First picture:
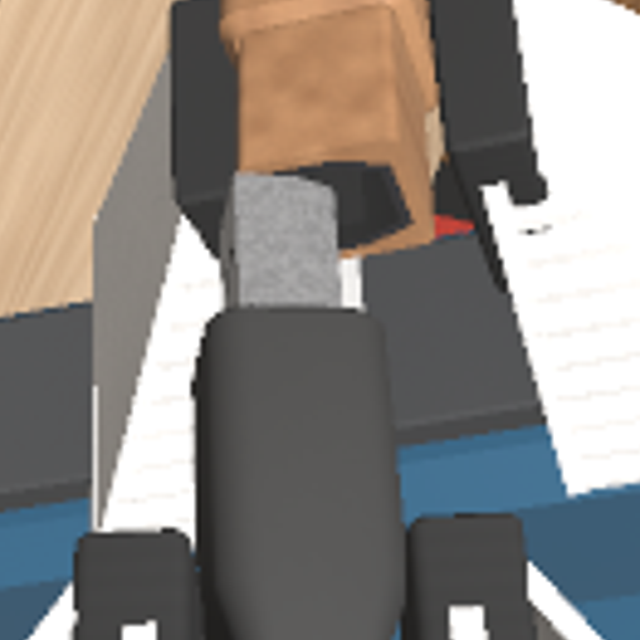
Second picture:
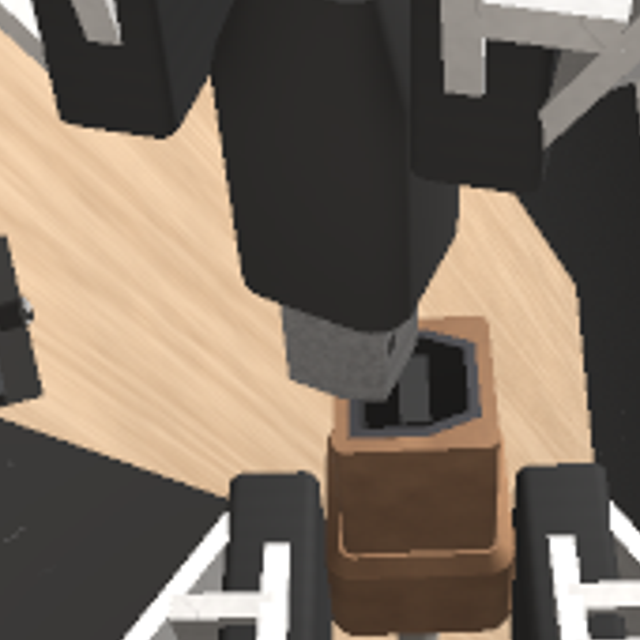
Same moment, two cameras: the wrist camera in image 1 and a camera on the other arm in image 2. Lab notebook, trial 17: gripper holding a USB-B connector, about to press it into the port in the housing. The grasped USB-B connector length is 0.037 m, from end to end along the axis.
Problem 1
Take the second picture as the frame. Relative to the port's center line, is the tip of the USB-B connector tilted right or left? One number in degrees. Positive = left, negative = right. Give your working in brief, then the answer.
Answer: Tip at [357, 357]
30 mm back along its center line: [340, 47]
If it were straight, that would be at [330, 19]
The difference has a component of 9.1 px right
At about 17.31 px/mm, that's 9.1 / 17.31 = 0.5 mm
Its back end leans asin(0.5 / 30) = 1° that way, so its tip points left
Answer: 1

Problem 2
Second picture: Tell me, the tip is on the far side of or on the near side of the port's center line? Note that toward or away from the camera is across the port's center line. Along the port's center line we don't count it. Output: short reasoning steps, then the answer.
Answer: The second picture: tip at [357, 357], port at [413, 381]
The first picture: tip at [276, 205], port at [338, 206]
Let g be the gap along the axis, d the offset away from the second picture's camera, and s the offset to the right in the second picture
s ≈ -4.1 mm
In the second picture it looks 1.9 mm out along the axis: 0.64 g + 0.77 d + 0.03 s = 1.9
In the first picture it looks -0.3 mm out along the axis: 0.78 g - 0.6 d - 0.16 s = -0.3
Solving: g = 0.5 mm, d = 2.2 mm
Answer: far side

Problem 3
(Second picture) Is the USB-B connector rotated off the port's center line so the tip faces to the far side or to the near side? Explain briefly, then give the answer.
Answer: Tip at [357, 357]
30 mm back along its center line: [340, 47]
If it were straight, that would be at [330, 19]
The difference has a component of 26.4 px to the near side
At about 9.98 px/mm, that's 26.4 / 9.98 = 2.6 mm
Its back end leans asin(2.6 / 30) = 5° that way, so its tip points to the far side
Answer: far side

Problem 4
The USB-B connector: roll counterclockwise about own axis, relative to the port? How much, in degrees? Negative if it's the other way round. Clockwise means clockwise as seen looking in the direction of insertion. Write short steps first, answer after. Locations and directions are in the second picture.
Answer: Across its tip, its midline runs from [313, 341] to [401, 373]
Matched to the port, that would run from [308, 358] to [405, 356]
So it's rolled about 26° clockwise
Answer: -26
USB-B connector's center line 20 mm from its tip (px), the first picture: [292, 455]
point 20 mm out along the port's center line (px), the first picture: [348, 443]
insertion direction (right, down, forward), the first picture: [-0.03, -0.79, 0.61]
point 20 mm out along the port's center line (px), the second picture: [406, 176]
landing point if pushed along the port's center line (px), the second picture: [357, 361]
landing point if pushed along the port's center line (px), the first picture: [276, 200]
